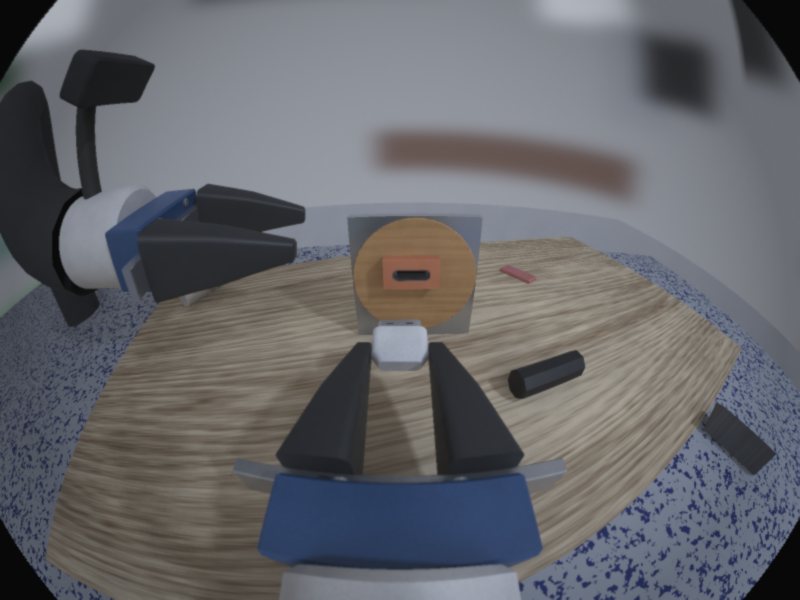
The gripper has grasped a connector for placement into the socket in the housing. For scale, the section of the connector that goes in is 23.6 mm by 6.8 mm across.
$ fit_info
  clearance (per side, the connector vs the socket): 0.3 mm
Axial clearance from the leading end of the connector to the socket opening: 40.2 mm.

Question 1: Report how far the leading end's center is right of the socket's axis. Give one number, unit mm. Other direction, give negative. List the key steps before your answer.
Leading end at (399, 324), socket at (411, 275)
Gap along the axis ≈ 40.2 mm
Pushed straight in, it lands at (399, 288)
Its miss has a component of 12.3 px left
Scale that way ≈ 1.51 px/mm
Offset = 12.3 / 1.51 = 8.1 mm
Answer: -8.1

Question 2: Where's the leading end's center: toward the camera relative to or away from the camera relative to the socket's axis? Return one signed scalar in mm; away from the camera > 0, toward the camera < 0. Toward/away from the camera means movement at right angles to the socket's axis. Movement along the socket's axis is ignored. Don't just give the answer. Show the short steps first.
Leading end at (399, 324), socket at (411, 275)
Gap along the axis ≈ 40.2 mm
Pushed straight in, it lands at (399, 288)
Its miss has a component of 12.9 px away from the camera
Scale that way ≈ 1.34 px/mm
Offset = 12.9 / 1.34 = 9.6 mm
Answer: 9.6

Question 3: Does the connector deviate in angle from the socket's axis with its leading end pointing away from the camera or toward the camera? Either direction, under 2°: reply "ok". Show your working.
If it were straight, the connector would be seen about 36° from end-on
It's seen about 44° from end-on
Its back end leans 44 - 36 = 8° away from the camera, so its leading end points toward the camera
Answer: toward
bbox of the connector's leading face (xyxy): [378, 319, 421, 328]
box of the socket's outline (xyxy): [393, 270, 429, 280]
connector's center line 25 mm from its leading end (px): (400, 359)
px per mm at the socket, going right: 1.5
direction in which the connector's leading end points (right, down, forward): [0.00, -0.63, 0.78]
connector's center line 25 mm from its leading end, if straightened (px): (399, 354)
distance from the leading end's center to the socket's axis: 12.6 mm
